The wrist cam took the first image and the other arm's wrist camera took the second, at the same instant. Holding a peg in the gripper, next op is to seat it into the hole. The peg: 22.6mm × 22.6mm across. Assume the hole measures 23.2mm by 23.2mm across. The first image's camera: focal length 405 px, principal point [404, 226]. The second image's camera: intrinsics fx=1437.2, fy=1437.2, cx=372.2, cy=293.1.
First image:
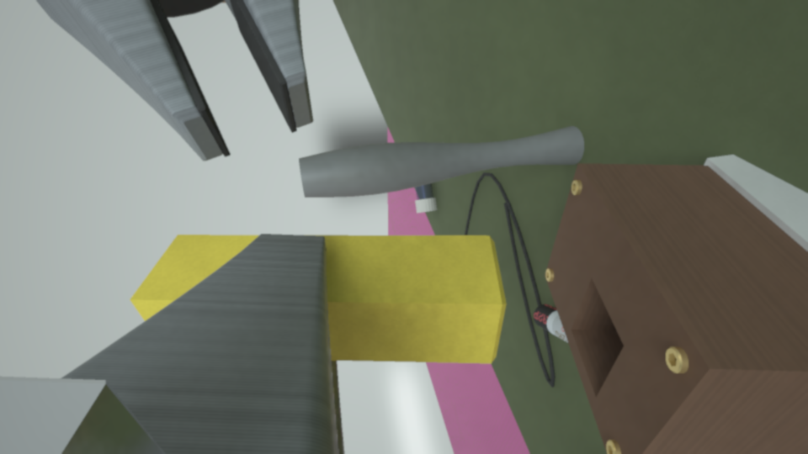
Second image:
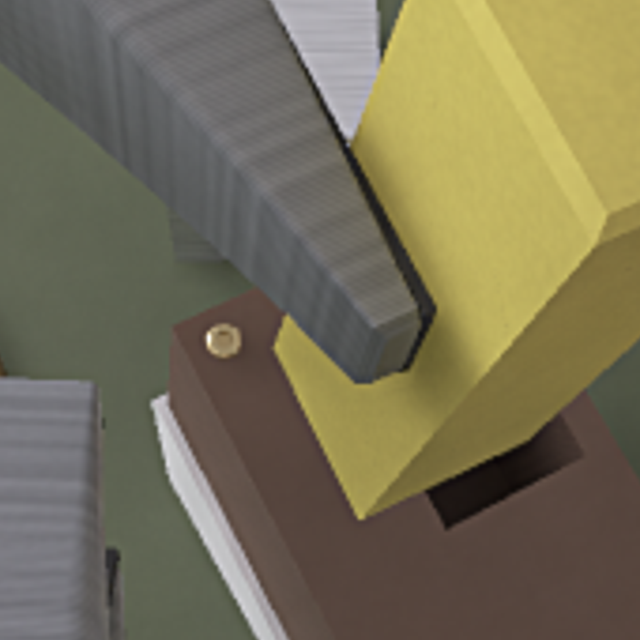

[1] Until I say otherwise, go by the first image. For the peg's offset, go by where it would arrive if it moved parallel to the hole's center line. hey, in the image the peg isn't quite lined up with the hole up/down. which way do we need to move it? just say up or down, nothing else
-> down
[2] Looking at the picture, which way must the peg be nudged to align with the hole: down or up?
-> Down
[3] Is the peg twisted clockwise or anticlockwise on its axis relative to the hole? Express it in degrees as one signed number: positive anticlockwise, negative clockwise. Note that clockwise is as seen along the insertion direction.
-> -2
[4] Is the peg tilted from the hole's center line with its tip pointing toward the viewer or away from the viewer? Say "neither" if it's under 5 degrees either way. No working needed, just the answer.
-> neither
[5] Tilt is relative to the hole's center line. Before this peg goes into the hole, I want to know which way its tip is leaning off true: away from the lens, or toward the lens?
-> Toward the lens
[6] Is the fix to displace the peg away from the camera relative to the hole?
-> Yes
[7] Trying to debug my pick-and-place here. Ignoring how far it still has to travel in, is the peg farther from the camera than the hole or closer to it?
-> Closer
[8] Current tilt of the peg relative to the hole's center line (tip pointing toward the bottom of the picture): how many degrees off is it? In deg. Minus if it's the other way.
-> -1
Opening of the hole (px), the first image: [593, 336]
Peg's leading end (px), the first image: [495, 298]
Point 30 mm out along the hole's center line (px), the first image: [486, 333]
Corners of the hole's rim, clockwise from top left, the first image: [591, 277], [623, 345], [596, 397], [571, 329]
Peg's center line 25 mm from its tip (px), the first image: [396, 297]
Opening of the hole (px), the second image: [476, 420]
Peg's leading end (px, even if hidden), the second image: [398, 397]
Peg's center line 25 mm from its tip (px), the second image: [446, 329]
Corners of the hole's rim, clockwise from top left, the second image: [365, 384], [504, 316], [585, 455], [446, 530]
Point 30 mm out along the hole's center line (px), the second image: [528, 355]
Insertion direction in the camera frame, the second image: [-0.15, 0.35, 0.93]
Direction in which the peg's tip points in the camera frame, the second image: [-0.18, 0.35, 0.92]
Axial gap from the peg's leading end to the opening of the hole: 30.4 mm
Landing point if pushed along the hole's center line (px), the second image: [362, 458]
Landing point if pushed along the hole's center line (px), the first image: [616, 301]
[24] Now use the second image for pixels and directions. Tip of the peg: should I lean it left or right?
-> Right.
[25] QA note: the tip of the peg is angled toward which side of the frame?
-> Left
